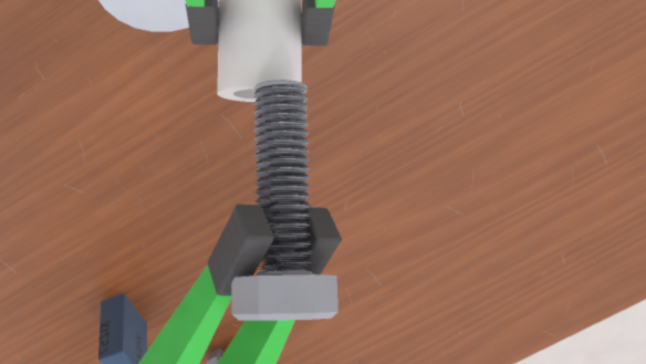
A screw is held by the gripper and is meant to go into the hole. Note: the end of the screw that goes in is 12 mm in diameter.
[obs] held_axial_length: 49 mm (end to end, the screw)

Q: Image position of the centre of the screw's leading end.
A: [280, 86]
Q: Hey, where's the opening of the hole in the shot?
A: [259, 94]
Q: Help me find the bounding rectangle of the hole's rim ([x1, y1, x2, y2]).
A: [233, 88, 285, 99]
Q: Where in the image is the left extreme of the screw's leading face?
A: [254, 86]
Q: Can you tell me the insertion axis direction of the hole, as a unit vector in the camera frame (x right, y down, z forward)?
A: [0.00, -0.97, 0.24]
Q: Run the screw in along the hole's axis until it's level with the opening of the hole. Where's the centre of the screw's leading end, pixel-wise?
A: [280, 84]
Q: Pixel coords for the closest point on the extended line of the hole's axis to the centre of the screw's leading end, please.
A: [259, 96]
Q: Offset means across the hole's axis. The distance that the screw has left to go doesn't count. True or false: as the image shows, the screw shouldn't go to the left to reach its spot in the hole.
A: False
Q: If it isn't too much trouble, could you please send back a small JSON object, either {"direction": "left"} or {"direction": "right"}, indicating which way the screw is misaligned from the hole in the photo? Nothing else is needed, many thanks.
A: {"direction": "right"}
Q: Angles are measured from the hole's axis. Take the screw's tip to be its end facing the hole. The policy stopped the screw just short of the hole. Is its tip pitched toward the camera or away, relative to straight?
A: Its tip is pitched away from the camera.
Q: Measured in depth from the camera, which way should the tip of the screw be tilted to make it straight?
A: Toward the camera
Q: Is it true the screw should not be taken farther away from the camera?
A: No
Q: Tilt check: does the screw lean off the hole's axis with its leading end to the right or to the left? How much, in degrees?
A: 1 degree left
